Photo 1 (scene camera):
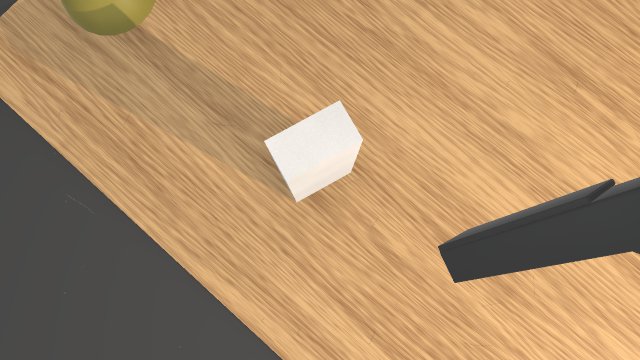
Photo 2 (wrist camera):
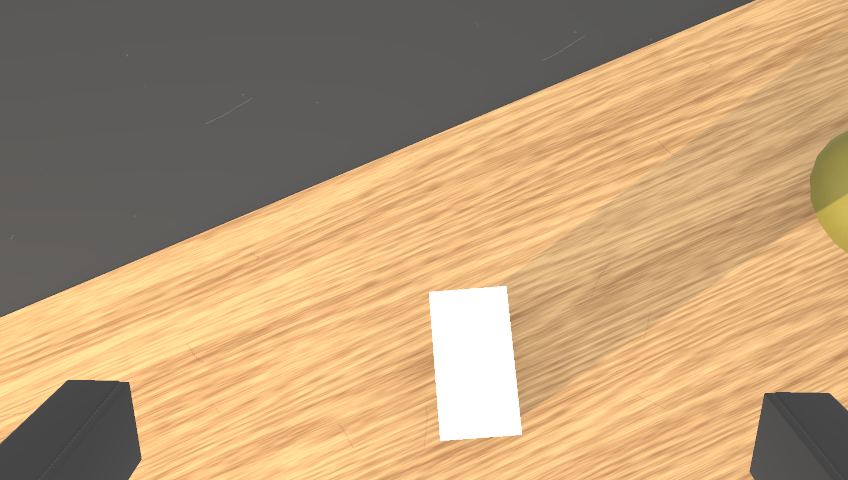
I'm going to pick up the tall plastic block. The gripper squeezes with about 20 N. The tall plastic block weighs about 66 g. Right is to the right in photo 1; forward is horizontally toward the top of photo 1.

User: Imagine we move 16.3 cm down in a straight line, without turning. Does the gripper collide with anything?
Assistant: Yes.
